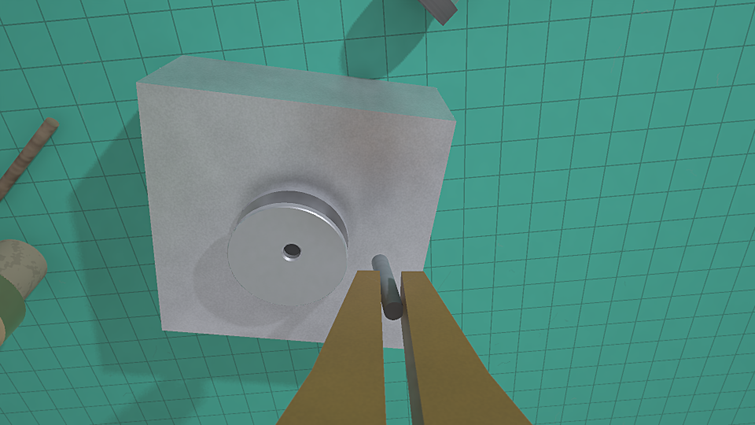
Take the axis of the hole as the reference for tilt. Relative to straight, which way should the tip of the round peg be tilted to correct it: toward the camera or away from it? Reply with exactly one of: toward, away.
toward
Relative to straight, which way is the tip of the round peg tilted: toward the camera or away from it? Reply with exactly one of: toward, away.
away
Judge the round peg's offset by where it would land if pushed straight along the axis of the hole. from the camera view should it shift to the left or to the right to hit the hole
to the left
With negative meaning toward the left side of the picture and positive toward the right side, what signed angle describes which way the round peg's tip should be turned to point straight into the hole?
+3.4°
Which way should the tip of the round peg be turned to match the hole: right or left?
Right
